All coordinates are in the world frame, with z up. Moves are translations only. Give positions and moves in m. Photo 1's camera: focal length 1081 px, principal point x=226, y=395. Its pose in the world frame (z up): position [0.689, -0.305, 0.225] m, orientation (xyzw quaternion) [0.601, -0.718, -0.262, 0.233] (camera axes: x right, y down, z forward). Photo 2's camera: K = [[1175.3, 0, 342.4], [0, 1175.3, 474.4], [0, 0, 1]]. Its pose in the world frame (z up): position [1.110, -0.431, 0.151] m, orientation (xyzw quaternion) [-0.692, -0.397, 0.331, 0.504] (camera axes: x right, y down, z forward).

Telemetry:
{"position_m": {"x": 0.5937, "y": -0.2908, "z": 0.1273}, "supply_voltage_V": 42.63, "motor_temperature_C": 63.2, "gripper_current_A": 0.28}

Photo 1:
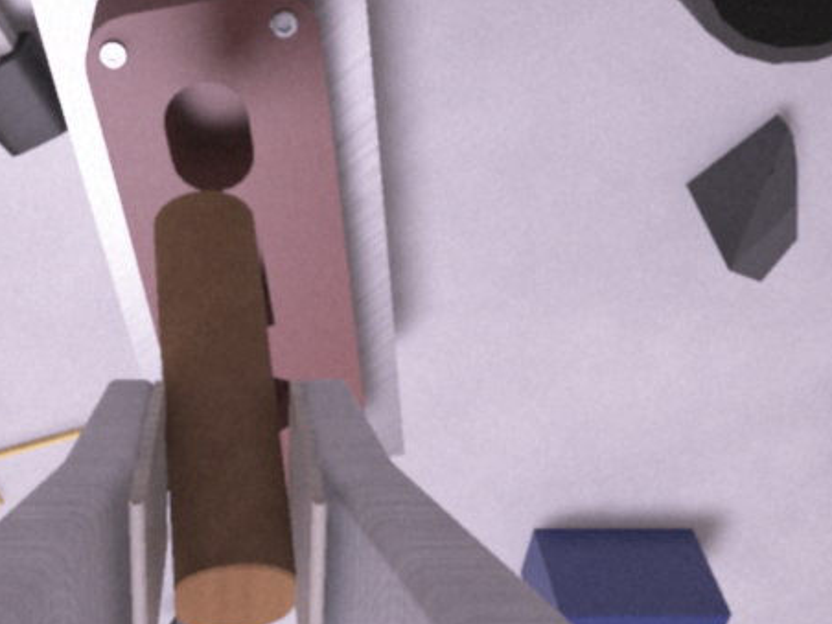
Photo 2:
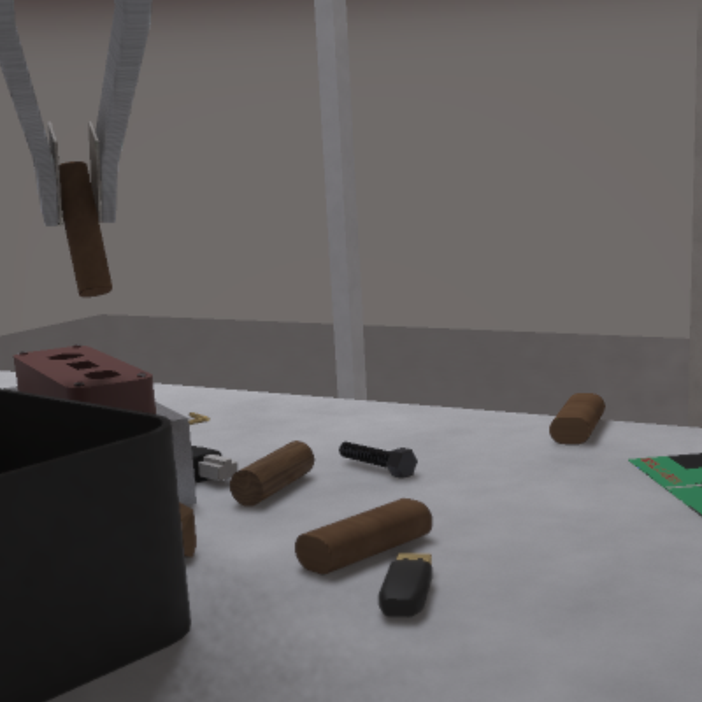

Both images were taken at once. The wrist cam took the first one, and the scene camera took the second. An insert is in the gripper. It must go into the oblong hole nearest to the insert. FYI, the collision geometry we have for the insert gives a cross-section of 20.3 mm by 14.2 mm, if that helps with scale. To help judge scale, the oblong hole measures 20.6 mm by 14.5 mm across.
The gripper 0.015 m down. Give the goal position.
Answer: {"x": 0.5937, "y": -0.2908, "z": 0.1123}
